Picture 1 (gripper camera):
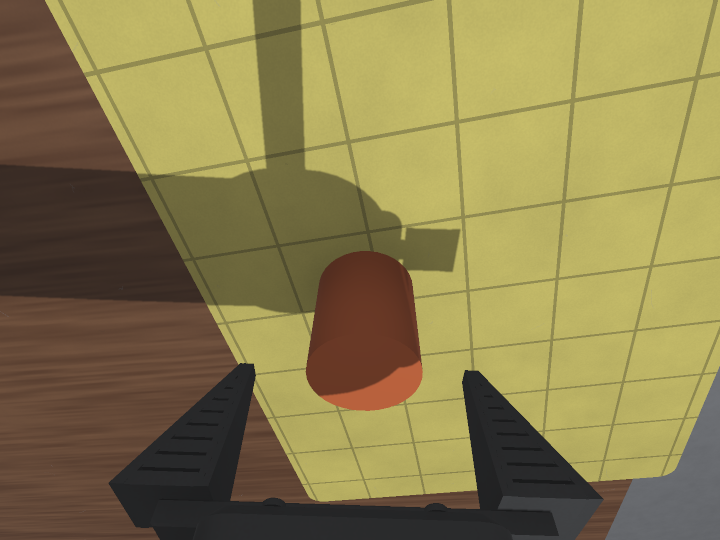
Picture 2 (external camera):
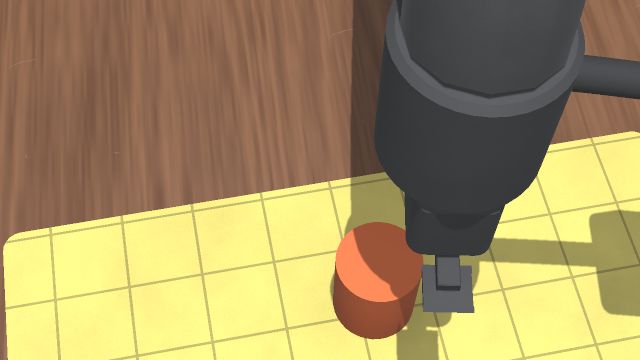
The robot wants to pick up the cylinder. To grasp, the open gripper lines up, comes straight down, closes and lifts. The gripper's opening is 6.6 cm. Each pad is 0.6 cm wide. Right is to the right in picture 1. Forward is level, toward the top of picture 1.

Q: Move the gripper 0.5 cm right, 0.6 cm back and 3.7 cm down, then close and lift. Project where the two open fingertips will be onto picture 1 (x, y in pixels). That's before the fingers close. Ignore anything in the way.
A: (289, 306) and (458, 311)

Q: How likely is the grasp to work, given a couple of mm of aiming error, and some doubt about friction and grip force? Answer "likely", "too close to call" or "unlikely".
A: unlikely
